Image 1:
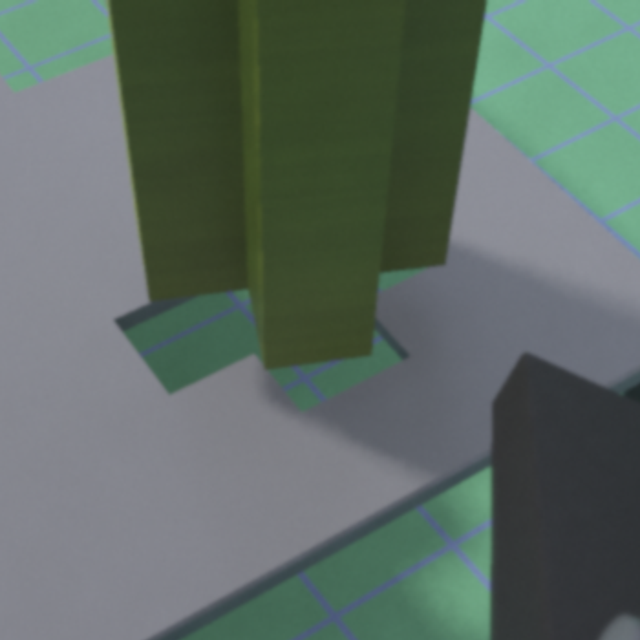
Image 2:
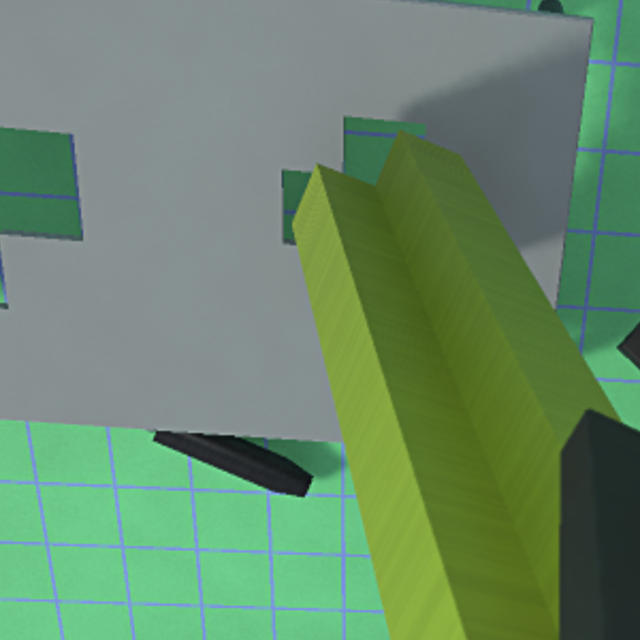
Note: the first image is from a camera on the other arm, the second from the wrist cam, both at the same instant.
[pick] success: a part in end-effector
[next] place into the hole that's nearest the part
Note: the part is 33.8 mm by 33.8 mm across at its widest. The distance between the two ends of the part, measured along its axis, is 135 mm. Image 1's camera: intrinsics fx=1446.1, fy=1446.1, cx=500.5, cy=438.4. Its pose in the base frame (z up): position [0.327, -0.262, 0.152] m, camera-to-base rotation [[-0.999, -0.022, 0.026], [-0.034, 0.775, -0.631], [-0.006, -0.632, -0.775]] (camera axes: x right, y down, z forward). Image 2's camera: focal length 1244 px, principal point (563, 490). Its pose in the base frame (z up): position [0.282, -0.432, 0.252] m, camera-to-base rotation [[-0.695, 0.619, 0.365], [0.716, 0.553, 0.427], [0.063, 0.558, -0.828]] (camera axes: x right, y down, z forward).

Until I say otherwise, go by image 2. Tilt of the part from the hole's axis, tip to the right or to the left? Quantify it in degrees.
11° left
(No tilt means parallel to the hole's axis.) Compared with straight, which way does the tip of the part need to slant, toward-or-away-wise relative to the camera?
Toward the camera
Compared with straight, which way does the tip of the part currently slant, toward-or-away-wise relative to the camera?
Away from the camera
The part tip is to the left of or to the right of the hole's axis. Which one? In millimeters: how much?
2 mm right
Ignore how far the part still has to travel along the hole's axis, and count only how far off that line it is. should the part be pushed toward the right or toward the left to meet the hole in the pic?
toward the left
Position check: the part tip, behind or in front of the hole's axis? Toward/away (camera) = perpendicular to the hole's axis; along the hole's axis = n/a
In front
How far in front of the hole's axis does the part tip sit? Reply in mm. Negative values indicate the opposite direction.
2
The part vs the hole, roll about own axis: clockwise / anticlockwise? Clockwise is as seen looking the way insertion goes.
Clockwise
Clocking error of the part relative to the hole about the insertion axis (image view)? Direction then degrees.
CW 21 deg
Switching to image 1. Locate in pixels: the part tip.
(291, 248)
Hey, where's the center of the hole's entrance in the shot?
(277, 291)
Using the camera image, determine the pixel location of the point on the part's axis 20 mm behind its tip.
(292, 129)
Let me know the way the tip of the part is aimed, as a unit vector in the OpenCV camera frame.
[-0.13, 0.50, 0.85]
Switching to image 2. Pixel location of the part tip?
(391, 225)
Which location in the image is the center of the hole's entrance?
(381, 216)
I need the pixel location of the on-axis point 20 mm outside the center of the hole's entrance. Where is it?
(374, 259)
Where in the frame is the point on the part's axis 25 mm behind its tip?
(414, 280)
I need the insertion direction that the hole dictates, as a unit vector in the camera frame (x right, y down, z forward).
[-0.06, -0.56, 0.83]
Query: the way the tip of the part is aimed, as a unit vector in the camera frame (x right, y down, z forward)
[-0.26, -0.54, 0.80]
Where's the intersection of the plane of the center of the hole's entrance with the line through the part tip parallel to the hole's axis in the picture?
(393, 208)
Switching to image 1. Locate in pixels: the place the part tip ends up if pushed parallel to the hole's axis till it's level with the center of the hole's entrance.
(299, 296)
